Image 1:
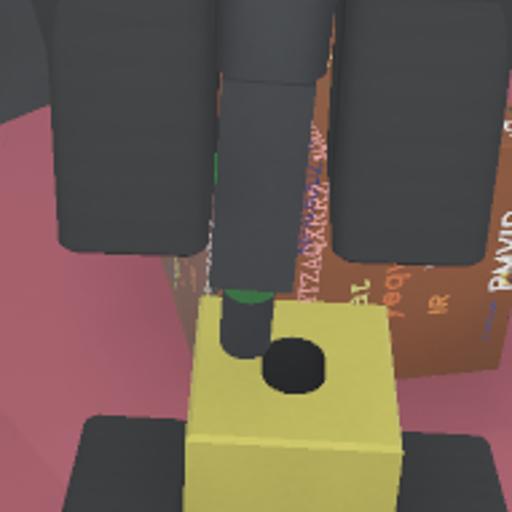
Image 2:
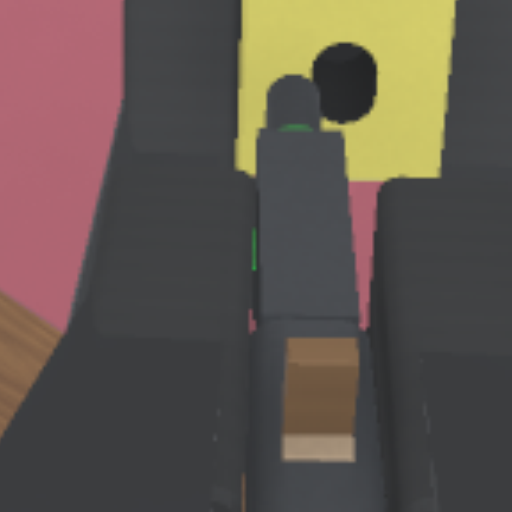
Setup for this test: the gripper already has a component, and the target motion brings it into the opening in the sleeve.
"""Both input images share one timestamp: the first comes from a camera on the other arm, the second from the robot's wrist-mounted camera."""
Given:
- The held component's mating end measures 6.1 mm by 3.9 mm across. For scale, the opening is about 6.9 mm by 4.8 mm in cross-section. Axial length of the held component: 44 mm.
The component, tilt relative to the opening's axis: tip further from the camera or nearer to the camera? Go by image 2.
nearer
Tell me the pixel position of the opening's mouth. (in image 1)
x=293, y=364
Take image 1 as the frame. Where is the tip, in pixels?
x=245, y=333
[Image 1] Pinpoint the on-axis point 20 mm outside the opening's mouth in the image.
x=310, y=140
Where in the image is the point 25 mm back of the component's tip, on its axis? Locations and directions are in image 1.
x=269, y=55
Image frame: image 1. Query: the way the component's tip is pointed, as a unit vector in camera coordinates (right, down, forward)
[-0.04, 0.79, 0.61]
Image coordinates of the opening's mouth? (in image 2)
x=343, y=83
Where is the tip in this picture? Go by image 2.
x=292, y=105
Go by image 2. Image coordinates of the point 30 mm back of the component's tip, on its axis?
x=309, y=429
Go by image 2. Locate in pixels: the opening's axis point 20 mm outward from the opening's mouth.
x=355, y=245
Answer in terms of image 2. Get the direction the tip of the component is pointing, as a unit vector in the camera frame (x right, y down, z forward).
[0.00, -0.51, 0.86]
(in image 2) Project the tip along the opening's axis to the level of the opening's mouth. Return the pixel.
x=291, y=84
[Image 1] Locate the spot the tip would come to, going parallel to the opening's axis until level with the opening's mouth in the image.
x=243, y=364
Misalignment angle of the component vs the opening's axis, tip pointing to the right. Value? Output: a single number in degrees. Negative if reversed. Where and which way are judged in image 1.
-2
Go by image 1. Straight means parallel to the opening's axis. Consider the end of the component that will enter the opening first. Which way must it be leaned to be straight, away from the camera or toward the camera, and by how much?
Toward the camera, 7°
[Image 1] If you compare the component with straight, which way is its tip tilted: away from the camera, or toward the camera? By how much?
Away from the camera, 7 degrees
